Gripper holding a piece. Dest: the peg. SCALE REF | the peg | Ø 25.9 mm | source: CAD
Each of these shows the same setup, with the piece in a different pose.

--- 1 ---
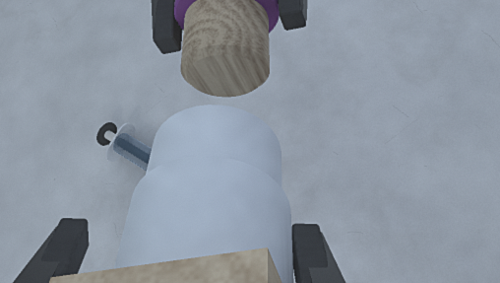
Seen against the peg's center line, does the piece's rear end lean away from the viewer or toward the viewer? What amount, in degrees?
19 deg toward
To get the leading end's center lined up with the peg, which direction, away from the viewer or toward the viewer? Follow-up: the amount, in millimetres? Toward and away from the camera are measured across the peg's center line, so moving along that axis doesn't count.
12.7 mm toward
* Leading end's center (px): (217, 152)
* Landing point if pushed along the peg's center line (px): (218, 99)

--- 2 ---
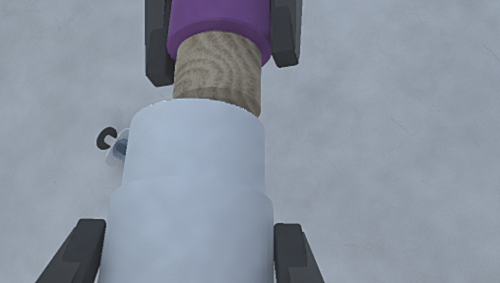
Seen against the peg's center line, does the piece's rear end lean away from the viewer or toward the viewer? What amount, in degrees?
1 deg away
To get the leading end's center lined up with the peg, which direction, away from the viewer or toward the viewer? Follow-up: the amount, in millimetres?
3.9 mm away
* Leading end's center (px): (198, 130)
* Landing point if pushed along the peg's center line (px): (199, 108)

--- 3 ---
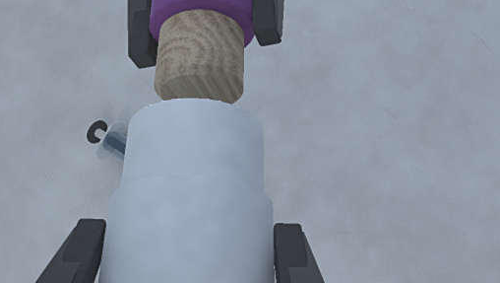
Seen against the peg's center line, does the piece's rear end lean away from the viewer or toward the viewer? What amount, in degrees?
0 deg
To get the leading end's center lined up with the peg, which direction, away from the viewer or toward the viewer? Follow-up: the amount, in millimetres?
0.0 mm
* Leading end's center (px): (196, 131)
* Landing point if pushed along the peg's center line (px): (198, 94)

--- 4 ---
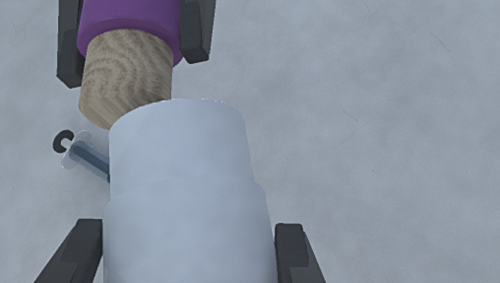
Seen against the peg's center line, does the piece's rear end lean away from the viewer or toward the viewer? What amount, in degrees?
0 deg
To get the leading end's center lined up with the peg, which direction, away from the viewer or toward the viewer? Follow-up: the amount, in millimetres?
5.2 mm away
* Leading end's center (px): (177, 130)
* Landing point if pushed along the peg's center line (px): (178, 110)

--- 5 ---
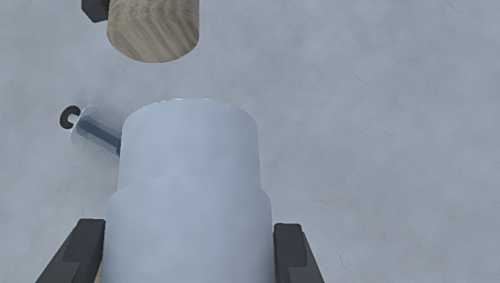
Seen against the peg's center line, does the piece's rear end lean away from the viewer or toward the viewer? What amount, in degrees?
0 deg
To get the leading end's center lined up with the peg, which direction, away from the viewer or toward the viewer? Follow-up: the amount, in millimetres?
10.3 mm toward
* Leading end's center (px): (190, 131)
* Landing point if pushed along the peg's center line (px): (190, 63)

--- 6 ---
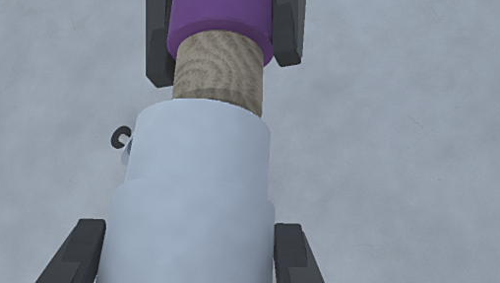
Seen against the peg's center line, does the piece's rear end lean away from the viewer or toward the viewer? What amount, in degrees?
1 deg away
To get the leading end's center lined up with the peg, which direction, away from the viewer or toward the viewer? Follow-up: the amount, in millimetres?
1.2 mm away
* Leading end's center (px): (203, 130)
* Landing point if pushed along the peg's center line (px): (204, 114)
